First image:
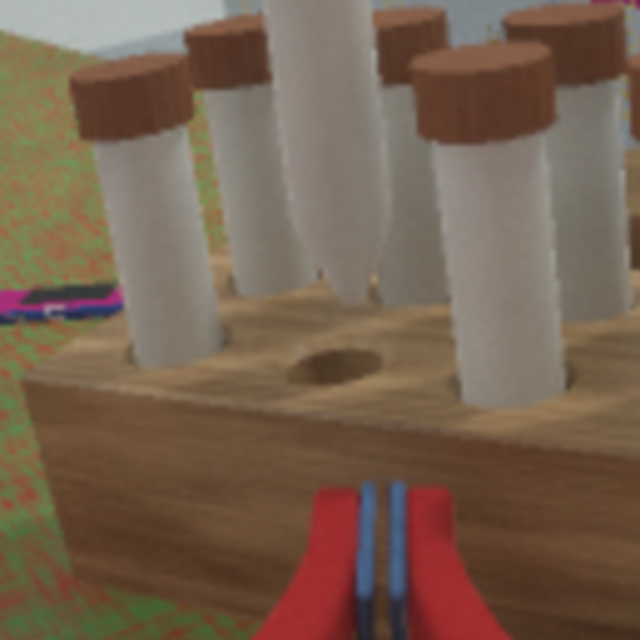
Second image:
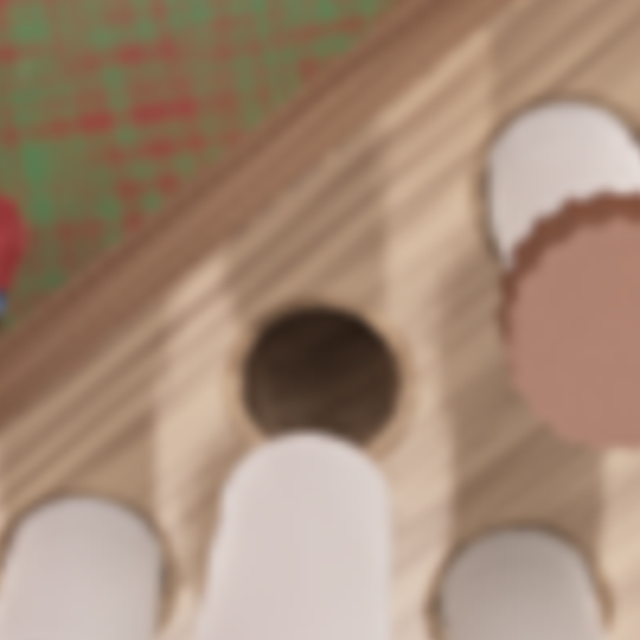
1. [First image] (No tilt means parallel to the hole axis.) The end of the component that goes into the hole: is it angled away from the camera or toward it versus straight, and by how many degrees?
Away from the camera, 2.4°
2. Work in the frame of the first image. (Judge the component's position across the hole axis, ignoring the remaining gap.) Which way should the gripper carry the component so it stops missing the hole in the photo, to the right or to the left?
It should carry it to the left.
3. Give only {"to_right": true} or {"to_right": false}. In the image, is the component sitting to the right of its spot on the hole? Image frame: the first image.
{"to_right": true}
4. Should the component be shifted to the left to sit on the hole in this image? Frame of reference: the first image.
Yes
